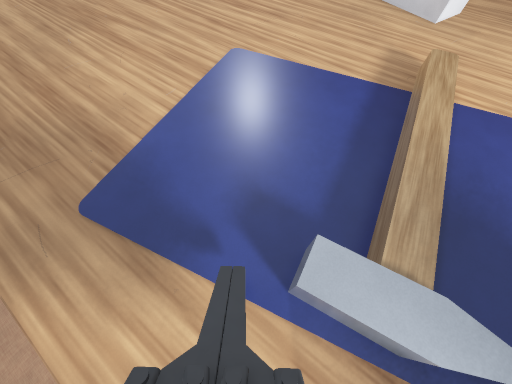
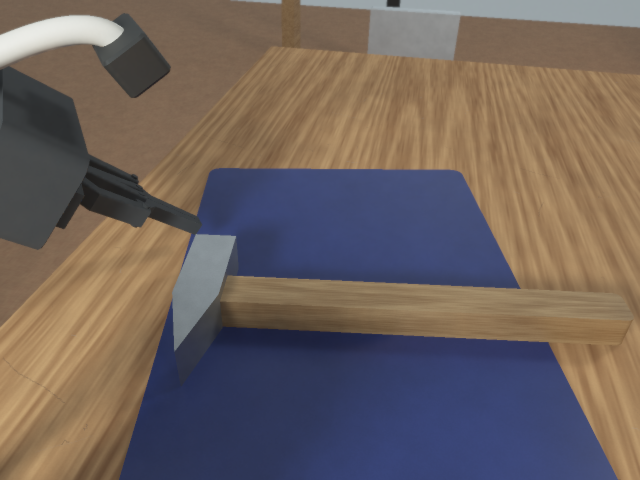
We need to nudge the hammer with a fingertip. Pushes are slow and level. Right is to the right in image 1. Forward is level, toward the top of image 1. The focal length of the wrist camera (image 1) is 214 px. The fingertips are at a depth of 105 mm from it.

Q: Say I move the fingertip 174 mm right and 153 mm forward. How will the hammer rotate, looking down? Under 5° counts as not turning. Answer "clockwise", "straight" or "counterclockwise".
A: clockwise
